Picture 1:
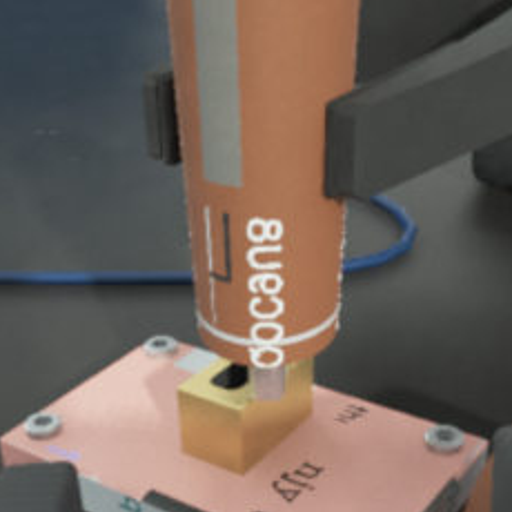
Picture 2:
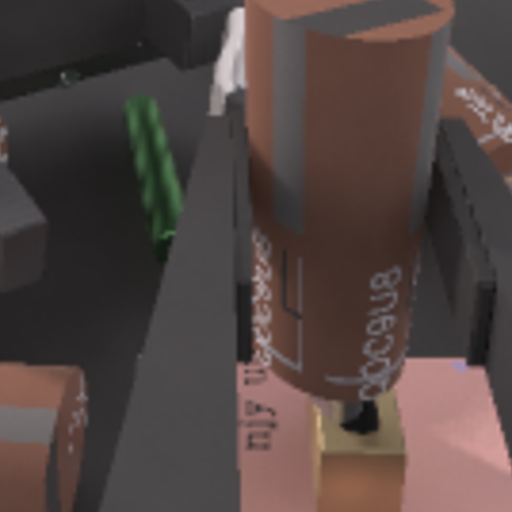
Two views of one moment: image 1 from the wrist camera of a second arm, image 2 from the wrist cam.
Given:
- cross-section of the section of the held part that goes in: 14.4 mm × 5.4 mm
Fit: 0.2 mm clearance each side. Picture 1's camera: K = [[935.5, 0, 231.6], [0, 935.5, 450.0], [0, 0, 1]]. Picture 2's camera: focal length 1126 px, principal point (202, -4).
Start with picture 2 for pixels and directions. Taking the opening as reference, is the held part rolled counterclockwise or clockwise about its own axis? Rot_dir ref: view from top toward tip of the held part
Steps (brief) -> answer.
Across its tip, its midline runs from (307, 396) to (336, 384)
Matched to the opening, that would run from (304, 389) to (339, 390)
So it's rolled about 29° counterclockwise
Answer: counterclockwise

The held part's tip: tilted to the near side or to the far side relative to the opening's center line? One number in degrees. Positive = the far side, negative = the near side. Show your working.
If it were straight, the held part would be seen about 47° from end-on
It's seen about 47° from end-on
Its top leans 47 - 47 = 0°
Answer: 0

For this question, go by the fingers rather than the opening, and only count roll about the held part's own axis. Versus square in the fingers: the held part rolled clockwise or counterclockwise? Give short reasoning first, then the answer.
Across its tip, its midline runs from (307, 396) to (336, 384)
Square in the fingers, that would run from (304, 389) to (339, 390)
So it's rolled about 29° counterclockwise
Answer: counterclockwise
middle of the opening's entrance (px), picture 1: (246, 367)
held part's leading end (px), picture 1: (269, 377)
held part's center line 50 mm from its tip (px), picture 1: (263, 31)
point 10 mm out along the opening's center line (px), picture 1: (244, 310)
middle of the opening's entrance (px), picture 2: (355, 395)
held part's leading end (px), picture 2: (322, 390)
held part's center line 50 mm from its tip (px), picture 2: (340, 90)
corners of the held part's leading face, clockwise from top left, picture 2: (282, 367), (311, 355), (363, 414), (334, 427)
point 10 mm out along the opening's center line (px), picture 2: (359, 341)
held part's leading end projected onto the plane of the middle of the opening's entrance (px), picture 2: (322, 390)
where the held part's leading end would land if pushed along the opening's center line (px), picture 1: (269, 378)
